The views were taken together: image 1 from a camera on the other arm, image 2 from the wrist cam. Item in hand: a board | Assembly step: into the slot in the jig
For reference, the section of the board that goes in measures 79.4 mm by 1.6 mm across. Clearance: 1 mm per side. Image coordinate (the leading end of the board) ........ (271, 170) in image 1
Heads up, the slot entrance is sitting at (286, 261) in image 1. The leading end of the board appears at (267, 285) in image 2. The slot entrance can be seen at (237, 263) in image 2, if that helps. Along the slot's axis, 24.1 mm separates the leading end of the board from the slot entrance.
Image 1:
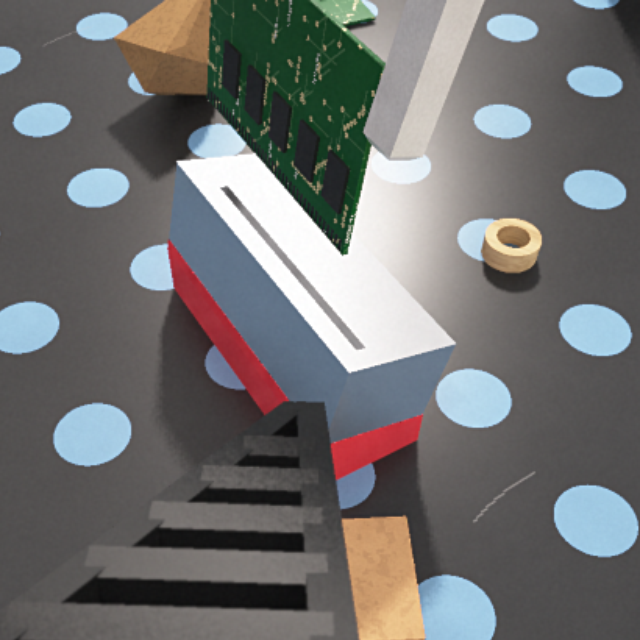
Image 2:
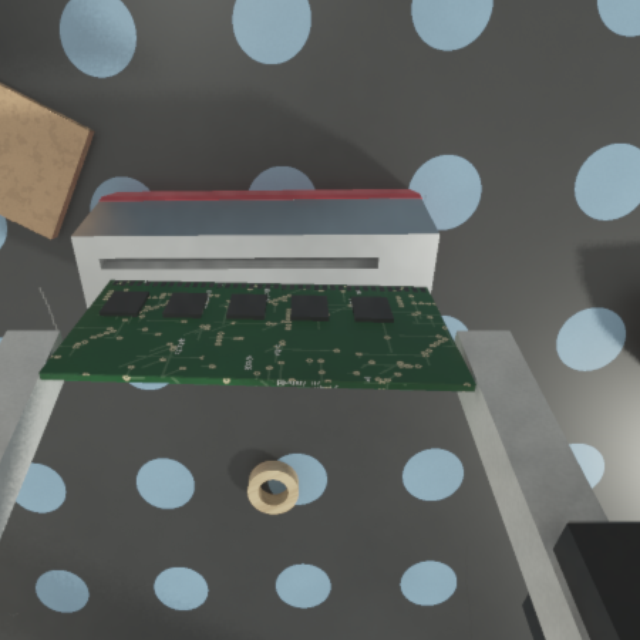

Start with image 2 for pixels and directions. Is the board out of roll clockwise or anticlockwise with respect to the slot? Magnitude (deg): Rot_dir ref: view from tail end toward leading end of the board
1° clockwise

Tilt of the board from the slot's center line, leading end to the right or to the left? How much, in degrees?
1° right

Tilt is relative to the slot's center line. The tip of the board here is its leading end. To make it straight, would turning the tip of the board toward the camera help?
Yes

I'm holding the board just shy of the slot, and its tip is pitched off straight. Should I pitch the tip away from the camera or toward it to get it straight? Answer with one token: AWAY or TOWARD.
TOWARD

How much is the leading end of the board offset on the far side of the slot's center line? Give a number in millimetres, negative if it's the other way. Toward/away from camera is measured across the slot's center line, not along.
-6.7

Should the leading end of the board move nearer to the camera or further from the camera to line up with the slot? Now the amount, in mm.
6.7 mm further

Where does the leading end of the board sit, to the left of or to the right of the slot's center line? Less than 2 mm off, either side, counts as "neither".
right

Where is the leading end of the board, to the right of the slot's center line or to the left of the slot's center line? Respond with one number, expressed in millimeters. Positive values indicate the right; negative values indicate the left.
8.7
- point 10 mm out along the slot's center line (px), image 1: (293, 232)
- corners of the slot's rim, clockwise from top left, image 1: (218, 186), (228, 185), (366, 348), (356, 350)
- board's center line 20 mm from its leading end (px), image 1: (279, 99)
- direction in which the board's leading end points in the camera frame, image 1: [-0.13, 0.59, 0.79]
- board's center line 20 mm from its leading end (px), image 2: (262, 319)
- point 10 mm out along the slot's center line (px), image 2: (234, 279)
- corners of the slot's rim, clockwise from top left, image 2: (98, 258), (379, 257), (378, 268), (101, 269)
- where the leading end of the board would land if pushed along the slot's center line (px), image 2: (270, 246)
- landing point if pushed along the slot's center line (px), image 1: (256, 244)
